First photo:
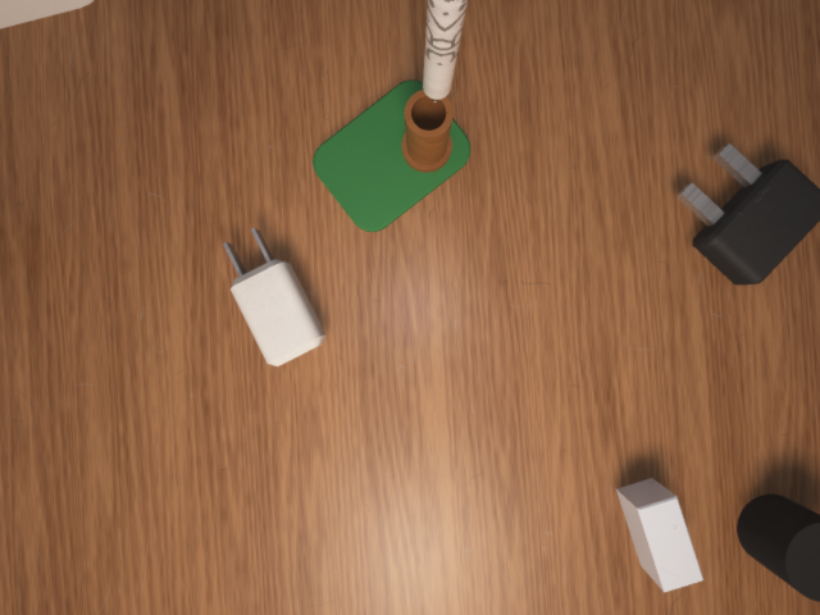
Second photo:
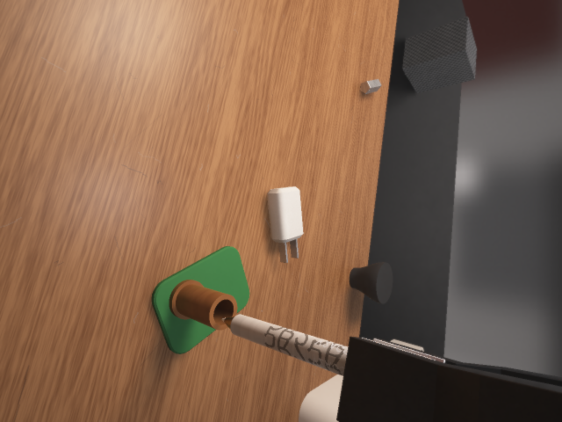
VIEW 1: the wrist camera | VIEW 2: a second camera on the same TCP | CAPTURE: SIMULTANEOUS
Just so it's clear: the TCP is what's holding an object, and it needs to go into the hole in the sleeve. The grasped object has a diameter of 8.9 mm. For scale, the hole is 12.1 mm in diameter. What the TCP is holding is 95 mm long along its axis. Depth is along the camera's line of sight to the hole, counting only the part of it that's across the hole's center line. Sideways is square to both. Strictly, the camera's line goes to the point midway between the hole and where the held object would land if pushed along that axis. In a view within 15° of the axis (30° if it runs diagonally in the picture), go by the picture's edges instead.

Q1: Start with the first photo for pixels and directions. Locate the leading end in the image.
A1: [435, 101]
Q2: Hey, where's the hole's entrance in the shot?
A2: [428, 113]
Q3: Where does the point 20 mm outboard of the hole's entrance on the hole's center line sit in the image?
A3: [430, 83]
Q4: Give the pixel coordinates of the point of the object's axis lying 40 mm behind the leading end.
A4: [443, 30]
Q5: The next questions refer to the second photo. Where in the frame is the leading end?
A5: [222, 319]
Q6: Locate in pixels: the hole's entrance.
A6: [223, 312]
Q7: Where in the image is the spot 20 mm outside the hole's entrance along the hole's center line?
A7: [252, 322]
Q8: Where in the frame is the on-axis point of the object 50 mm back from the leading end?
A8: [308, 348]
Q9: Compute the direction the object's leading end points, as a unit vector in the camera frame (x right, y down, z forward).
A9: [-0.75, 0.03, 0.66]
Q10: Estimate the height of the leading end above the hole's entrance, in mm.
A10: 2.7 mm
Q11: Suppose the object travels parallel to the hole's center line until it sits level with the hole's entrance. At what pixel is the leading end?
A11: [219, 318]
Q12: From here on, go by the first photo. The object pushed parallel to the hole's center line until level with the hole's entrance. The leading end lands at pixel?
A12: [434, 104]
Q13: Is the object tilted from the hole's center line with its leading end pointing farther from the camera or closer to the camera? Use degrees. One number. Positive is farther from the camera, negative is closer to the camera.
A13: 2
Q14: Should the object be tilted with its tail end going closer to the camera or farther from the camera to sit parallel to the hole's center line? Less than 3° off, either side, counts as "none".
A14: none
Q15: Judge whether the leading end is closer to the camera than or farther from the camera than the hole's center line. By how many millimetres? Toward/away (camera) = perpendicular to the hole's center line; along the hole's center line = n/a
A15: farther, 3.0 mm
